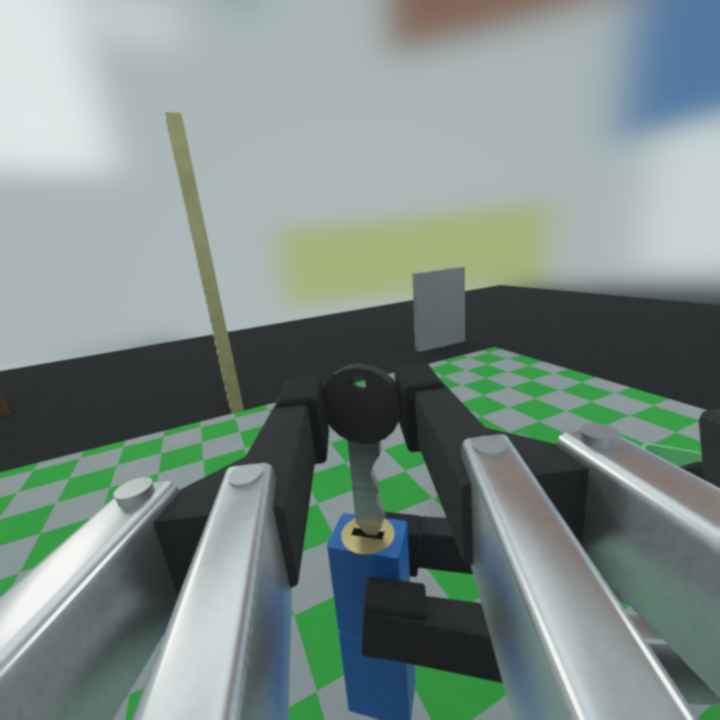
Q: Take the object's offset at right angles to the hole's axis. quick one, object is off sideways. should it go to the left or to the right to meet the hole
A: to the left

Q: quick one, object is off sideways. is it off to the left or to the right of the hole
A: to the right

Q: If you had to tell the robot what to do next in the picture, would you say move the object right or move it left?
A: I'd say move it left.

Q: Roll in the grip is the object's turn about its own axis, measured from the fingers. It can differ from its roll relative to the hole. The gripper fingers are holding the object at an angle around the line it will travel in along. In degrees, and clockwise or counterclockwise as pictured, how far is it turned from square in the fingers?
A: 18 degrees, clockwise

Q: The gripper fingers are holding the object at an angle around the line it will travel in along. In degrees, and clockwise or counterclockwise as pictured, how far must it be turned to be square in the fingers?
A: 18 degrees, counterclockwise
